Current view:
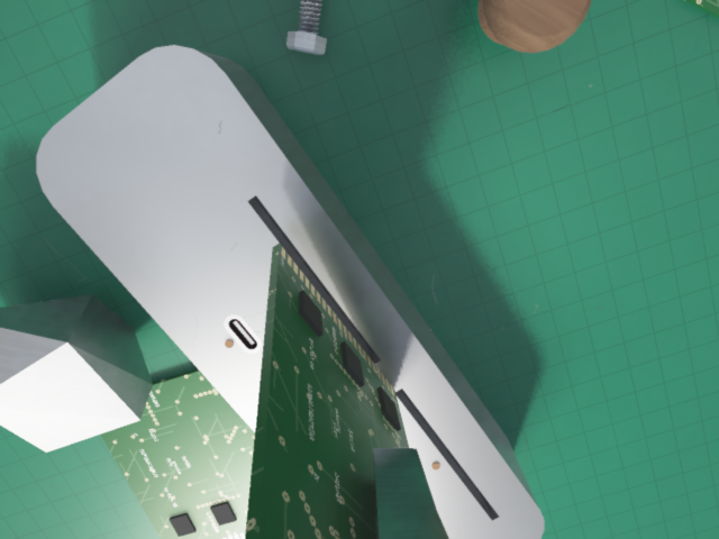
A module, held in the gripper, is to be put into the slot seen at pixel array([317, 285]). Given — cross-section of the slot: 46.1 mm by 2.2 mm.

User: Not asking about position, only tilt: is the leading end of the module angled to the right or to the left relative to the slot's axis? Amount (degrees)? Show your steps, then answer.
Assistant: Leading end at (339, 324)
30 mm back along its center line: (352, 427)
If it were straight, that would be at (334, 404)
The difference has a component of 21.0 px to the right
At about 6.23 px/mm, that's 21.0 / 6.23 = 3.4 mm
Its rear end leans asin(3.4 / 30) = 7° that way, so its leading end points to the left
=> 7° left
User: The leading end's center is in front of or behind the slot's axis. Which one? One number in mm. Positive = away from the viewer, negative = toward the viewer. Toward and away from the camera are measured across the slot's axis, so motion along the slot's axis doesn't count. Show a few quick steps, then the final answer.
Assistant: Leading end at (339, 324), slot at (317, 285)
Gap along the axis ≈ 4.3 mm
Pushed straight in, it lands at (339, 316)
Its miss has a component of 28.5 px away from the viewer
Scale that way ≈ 4.24 px/mm
Offset = 28.5 / 4.24 = 6.7 mm
=> 6.7
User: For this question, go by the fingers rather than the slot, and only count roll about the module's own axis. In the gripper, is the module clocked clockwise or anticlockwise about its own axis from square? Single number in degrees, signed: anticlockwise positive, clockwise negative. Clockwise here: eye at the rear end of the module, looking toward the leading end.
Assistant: 31
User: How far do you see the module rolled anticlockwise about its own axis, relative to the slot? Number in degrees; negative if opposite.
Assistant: -2
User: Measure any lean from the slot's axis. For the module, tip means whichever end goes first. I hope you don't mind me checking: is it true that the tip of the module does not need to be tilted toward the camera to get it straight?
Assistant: Yes
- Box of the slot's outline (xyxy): [247, 195, 381, 365]
